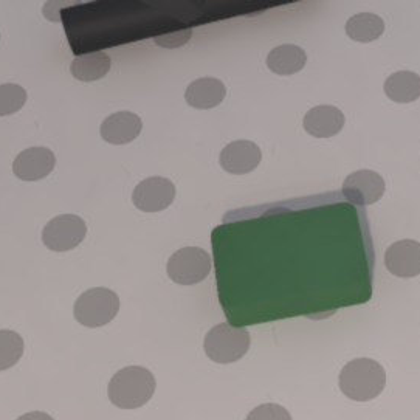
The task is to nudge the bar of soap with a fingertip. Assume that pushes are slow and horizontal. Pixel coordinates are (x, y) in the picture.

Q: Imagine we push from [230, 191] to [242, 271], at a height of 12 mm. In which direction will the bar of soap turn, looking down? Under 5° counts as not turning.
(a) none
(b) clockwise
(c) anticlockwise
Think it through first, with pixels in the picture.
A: In the picture, it goes mostly down.
The center of mass is at [291, 264].
The push's line passes left of the center of mass.
Pushing down, left of the center of mass, turns it counterclockwise.
Answer: c
